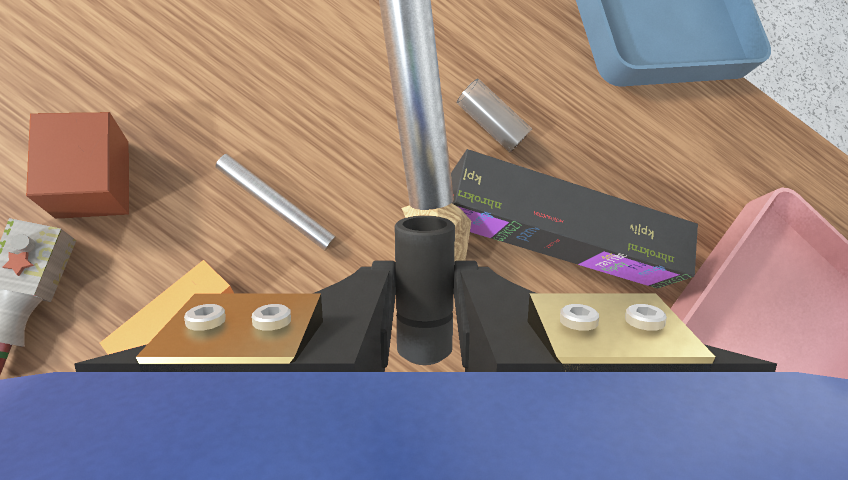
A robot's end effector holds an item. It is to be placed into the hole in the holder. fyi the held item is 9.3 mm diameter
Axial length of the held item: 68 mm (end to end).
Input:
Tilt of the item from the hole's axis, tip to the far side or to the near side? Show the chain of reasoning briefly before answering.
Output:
If it were straight, the item would be seen about 74° from end-on
It's seen about 71° from end-on
Its back end leans 74 - 71 = 3° to the near side, so its tip points to the far side
Answer: far side

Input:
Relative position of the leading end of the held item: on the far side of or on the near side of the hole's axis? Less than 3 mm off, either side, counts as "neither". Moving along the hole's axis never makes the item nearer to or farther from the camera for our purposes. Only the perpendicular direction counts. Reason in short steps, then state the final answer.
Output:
Tip at [431, 201], hole at [424, 223]
Gap along the axis ≈ 5.6 mm
Pushed straight in, it lands at [431, 227]
Its miss has a component of 3.3 px to the near side
Scale that way ≈ 1.46 px/mm
Offset = 3.3 / 1.46 = 2.3 mm
Answer: neither

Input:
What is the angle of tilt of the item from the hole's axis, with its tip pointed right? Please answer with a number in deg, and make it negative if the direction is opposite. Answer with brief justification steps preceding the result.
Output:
Tip at [431, 201]
30 mm back along its center line: [411, 51]
If it were straight, that would be at [432, 49]
The difference has a component of 20.9 px left
At about 5.29 px/mm, that's 20.9 / 5.29 = 4.0 mm
Its back end leans asin(4.0 / 30) = 8° that way, so its tip points right
Answer: 8

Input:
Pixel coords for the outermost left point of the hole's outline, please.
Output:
[402, 223]

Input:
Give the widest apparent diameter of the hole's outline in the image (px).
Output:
44

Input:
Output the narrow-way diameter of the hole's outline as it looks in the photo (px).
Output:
14

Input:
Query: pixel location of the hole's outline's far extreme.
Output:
[425, 217]

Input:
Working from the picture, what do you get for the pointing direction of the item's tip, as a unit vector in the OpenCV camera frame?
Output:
[0.13, 0.91, 0.40]
